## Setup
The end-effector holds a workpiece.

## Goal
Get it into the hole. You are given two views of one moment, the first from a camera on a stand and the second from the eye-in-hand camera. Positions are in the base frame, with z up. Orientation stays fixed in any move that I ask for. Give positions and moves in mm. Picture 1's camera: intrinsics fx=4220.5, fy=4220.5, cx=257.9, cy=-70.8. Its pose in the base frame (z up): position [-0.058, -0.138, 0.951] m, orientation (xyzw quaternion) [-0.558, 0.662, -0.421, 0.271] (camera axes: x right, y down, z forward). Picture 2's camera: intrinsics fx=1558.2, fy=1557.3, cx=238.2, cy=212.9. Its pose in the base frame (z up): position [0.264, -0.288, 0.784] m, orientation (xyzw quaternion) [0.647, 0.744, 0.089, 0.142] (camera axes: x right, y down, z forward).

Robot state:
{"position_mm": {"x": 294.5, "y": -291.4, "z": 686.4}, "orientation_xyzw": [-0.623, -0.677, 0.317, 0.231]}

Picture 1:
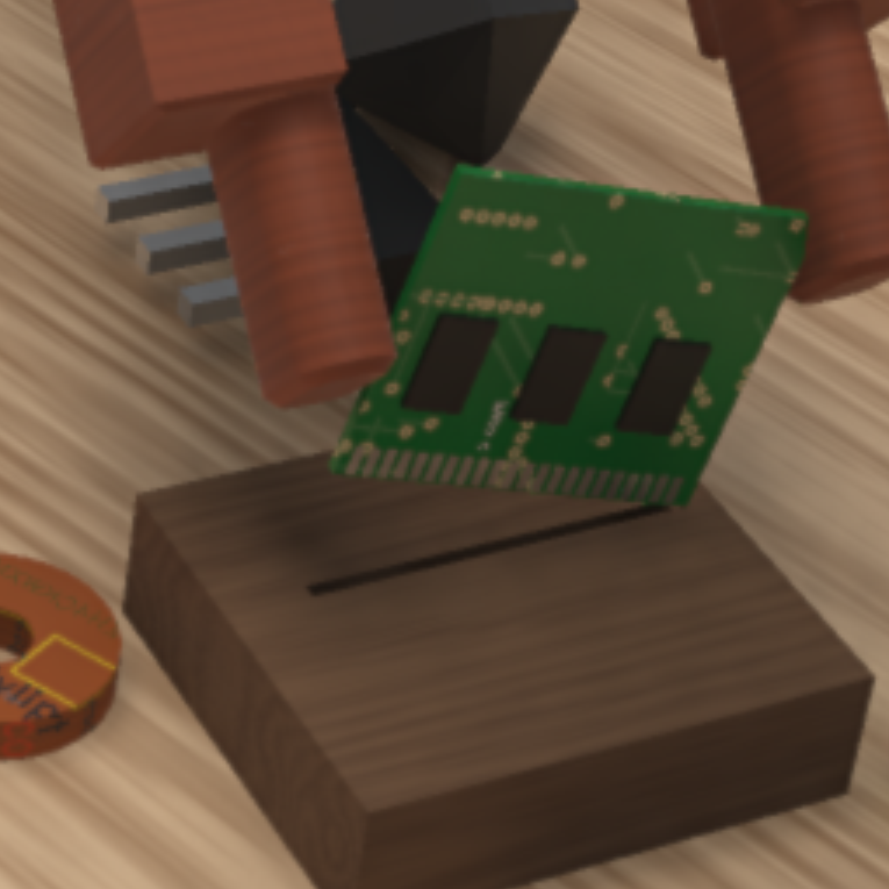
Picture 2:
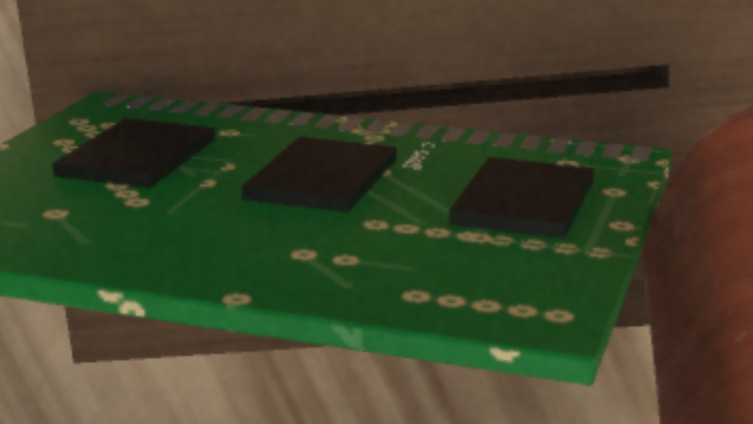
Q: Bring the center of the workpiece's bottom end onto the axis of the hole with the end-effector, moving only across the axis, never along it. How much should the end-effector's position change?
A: {"x": -0.2, "y": 1.1, "z": 0.0}
